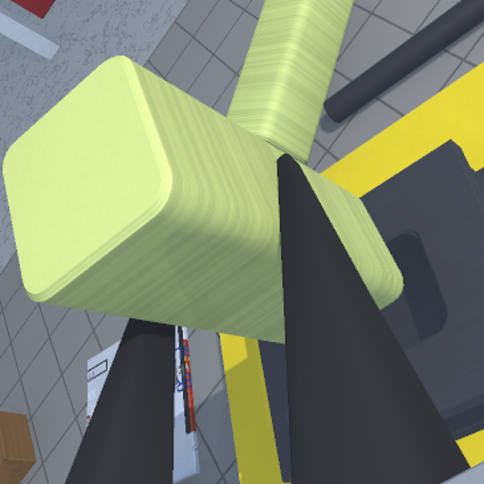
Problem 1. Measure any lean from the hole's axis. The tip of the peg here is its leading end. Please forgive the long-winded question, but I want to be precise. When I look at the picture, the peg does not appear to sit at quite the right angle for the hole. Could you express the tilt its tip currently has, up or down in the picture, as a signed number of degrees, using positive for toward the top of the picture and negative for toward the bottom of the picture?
+1.9°
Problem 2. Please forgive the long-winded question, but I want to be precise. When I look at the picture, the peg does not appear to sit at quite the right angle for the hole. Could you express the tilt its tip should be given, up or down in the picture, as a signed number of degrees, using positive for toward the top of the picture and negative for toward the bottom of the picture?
-1.9°
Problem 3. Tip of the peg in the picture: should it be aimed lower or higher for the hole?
lower
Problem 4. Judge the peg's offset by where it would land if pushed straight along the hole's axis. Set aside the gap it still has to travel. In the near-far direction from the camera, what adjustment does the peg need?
Move it farther from the camera.
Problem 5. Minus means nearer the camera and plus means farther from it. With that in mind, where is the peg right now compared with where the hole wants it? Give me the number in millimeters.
-1.2 mm
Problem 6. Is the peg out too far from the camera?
No
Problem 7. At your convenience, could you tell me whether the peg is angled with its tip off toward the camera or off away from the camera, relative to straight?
Away
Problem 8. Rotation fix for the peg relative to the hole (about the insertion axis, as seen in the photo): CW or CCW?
CW
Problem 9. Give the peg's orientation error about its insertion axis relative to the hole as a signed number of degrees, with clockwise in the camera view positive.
-6.3°
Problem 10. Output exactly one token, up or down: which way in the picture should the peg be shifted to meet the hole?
down
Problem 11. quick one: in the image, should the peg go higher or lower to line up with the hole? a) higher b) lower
b
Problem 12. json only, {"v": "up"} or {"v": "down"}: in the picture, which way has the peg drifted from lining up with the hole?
{"v": "up"}
